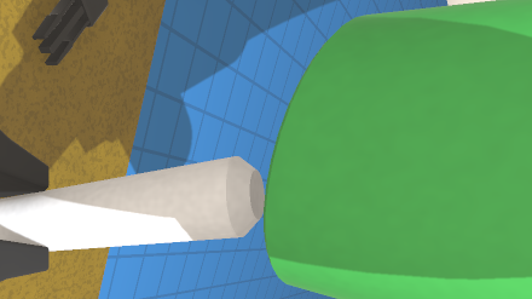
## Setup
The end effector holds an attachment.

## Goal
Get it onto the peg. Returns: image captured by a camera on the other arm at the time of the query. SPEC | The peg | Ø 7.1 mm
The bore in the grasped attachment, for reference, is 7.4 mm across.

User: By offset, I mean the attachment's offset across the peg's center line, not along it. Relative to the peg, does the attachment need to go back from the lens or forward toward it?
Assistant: Back from the lens, 3 mm.
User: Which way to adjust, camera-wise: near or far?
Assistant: Far.
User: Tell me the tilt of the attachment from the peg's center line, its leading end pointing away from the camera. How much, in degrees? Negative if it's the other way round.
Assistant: 13
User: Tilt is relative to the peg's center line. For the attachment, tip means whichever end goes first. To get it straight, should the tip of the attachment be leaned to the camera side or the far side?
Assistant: Lean it 13° to the camera side.
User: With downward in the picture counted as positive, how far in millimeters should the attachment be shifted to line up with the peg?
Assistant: +2 mm
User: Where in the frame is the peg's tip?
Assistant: (257, 194)
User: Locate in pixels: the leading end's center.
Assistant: (332, 161)
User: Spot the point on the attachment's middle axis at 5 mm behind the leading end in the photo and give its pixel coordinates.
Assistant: (416, 169)
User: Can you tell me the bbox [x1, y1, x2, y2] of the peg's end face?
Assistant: [249, 169, 264, 219]
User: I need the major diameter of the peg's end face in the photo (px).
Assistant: 50 px
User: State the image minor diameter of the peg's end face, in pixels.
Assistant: 15 px
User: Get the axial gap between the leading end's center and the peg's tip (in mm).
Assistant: 6 mm
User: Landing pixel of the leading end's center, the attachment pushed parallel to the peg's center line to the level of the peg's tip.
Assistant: (244, 175)
